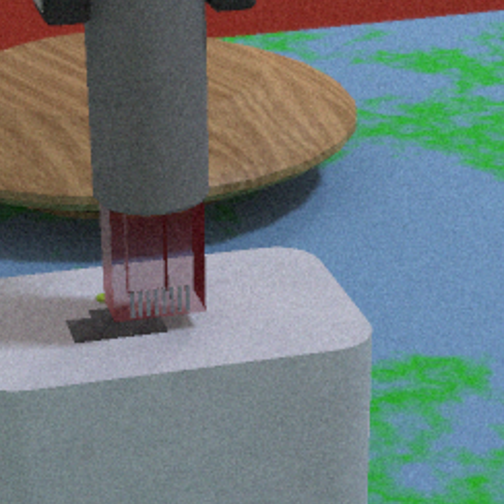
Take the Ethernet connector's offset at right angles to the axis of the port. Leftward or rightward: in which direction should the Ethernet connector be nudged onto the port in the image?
Leftward
